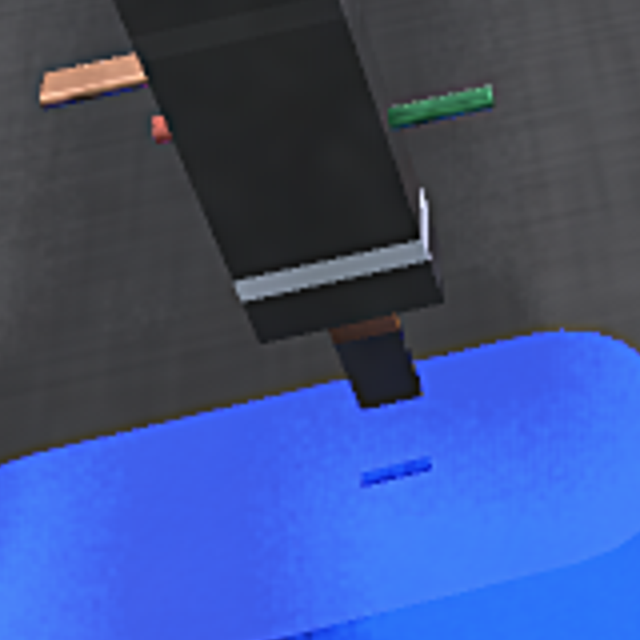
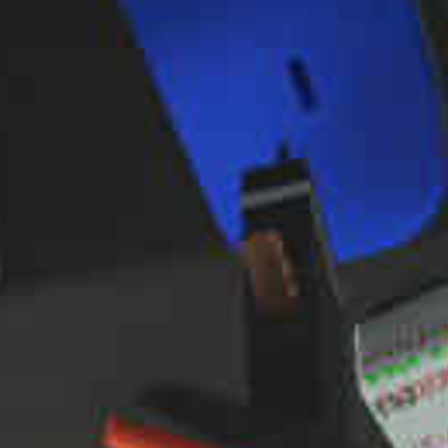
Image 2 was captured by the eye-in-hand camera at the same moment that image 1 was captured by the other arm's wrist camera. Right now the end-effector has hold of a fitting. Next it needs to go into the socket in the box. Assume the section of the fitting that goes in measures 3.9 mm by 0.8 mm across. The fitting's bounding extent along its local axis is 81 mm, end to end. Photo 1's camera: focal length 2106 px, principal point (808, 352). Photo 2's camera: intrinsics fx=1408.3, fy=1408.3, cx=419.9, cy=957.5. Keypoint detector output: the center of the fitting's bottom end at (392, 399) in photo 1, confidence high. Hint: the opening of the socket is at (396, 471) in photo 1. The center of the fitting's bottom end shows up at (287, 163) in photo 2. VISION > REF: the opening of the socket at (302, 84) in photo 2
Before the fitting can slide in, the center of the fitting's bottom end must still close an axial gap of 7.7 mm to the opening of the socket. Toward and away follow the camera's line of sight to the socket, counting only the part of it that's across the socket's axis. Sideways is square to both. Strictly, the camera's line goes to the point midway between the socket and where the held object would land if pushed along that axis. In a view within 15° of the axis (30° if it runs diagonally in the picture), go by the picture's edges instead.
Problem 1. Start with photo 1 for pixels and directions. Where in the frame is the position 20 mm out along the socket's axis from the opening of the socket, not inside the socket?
(312, 227)
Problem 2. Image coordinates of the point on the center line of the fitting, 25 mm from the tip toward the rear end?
(261, 56)
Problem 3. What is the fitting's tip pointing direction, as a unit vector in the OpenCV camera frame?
[0.15, 0.75, 0.65]
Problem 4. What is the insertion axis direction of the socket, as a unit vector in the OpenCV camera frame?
[0.11, 0.74, 0.66]
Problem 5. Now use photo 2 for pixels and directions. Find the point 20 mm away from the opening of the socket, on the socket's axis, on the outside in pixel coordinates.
(310, 240)
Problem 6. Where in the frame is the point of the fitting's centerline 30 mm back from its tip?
(302, 407)
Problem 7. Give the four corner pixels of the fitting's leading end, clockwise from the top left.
(276, 142), (286, 140), (298, 184), (289, 186)
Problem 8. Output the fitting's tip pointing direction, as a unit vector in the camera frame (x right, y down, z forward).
[-0.08, -0.88, 0.47]
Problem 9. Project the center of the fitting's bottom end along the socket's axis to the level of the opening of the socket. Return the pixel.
(285, 107)
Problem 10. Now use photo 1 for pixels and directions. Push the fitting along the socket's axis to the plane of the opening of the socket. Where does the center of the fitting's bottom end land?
(421, 487)
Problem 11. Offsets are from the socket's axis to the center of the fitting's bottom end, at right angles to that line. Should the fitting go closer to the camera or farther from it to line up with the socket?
Farther
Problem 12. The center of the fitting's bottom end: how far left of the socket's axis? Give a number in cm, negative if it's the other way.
-0.1
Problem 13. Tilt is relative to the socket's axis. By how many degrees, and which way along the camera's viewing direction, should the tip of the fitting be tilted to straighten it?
2° away from the camera
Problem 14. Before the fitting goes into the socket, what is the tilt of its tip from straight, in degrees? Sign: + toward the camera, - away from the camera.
+2°
